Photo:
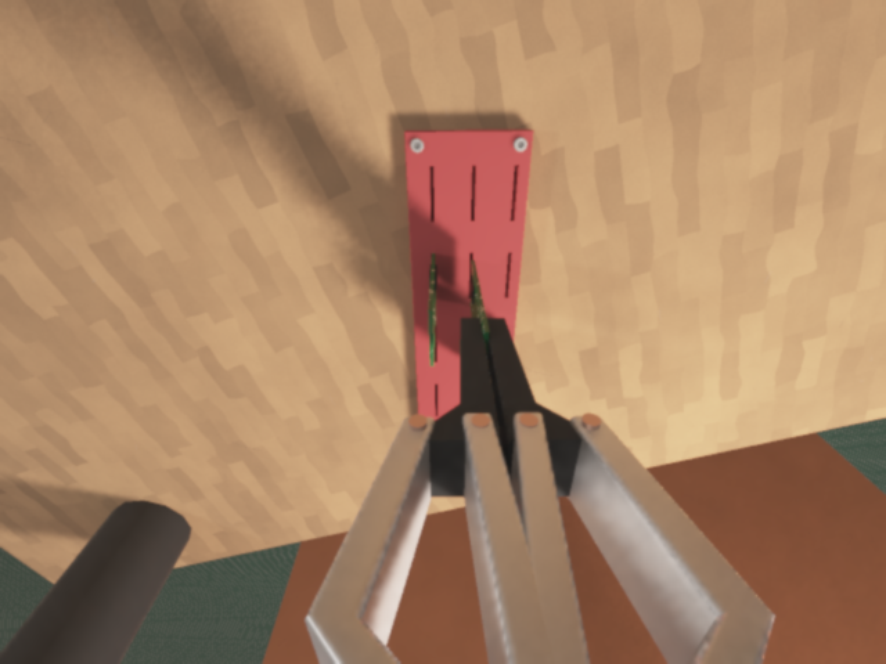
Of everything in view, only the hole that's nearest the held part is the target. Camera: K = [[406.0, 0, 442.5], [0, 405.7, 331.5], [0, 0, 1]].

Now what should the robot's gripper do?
It's lined up and straight, so slide it straight in.

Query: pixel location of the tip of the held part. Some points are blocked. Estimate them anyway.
x=472, y=283

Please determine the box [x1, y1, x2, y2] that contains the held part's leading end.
[470, 259, 474, 305]

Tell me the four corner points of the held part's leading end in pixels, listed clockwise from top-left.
x=471, y=259, x=474, y=259, x=473, y=305, x=470, y=305

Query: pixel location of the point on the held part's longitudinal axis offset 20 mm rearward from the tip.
x=475, y=300

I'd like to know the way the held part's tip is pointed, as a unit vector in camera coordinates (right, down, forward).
[0.00, -0.50, 0.86]

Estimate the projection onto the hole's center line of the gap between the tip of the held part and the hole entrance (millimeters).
9.7

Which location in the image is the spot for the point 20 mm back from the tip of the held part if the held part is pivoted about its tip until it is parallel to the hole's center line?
x=475, y=300

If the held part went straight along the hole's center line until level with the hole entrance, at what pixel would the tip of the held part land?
x=471, y=276
